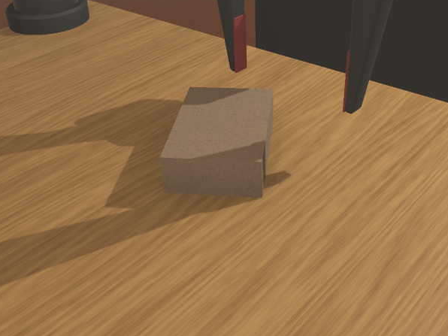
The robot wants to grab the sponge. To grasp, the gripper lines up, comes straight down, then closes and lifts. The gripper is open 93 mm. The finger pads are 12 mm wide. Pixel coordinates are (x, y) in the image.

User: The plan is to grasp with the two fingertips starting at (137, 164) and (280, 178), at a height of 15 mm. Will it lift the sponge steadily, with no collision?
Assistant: Yes.
